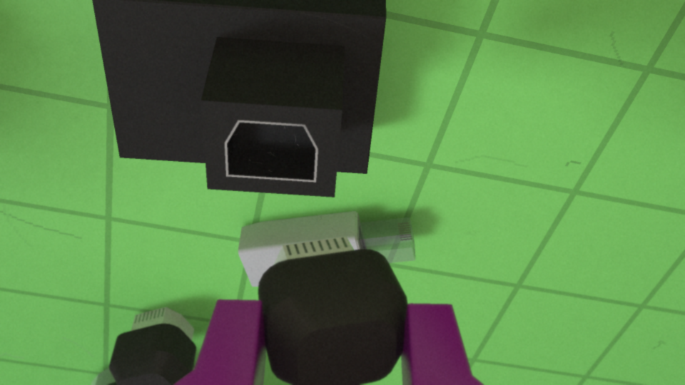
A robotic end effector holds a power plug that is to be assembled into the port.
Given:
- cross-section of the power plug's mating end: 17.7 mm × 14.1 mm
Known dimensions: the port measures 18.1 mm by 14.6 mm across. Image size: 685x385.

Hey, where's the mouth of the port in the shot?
[271, 151]
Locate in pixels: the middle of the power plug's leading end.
[315, 270]
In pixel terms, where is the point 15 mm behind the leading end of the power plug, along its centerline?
[332, 317]
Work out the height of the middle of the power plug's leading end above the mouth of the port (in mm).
22.5
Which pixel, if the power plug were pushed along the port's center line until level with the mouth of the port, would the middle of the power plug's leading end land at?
[320, 190]
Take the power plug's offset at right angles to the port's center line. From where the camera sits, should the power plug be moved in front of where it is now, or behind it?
in front
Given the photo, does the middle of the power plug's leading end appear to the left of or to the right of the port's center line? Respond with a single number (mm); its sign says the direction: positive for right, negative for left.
11.0
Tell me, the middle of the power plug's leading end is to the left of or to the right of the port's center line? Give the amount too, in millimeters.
11.0 mm right
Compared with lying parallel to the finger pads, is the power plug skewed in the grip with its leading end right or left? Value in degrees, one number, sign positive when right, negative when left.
-14
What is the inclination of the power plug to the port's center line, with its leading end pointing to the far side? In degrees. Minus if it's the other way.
17
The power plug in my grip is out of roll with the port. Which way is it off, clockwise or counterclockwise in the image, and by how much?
Counterclockwise, by 3°.
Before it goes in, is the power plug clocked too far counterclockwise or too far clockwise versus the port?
counterclockwise
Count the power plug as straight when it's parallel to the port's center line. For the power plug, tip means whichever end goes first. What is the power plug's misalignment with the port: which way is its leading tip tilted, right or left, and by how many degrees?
Left, 13 degrees
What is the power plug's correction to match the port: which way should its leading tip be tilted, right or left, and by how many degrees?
Right, 13 degrees
